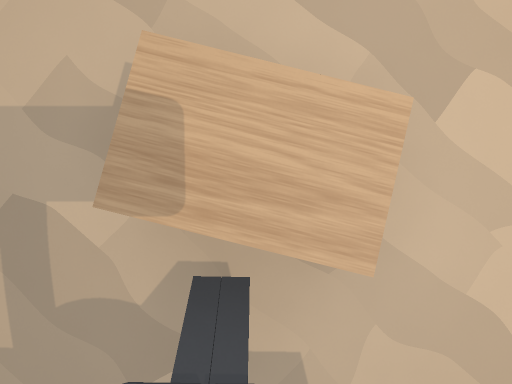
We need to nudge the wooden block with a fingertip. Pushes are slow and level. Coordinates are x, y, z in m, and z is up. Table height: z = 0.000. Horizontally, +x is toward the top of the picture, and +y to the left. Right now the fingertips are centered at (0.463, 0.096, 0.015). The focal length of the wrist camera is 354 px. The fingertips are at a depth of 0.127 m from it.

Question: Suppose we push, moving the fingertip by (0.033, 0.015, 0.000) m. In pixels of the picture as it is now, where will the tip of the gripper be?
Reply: (182, 199)

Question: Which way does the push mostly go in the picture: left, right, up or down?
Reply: up

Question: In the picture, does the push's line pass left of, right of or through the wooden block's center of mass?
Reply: Left of it

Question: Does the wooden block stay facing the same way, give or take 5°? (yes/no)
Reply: no
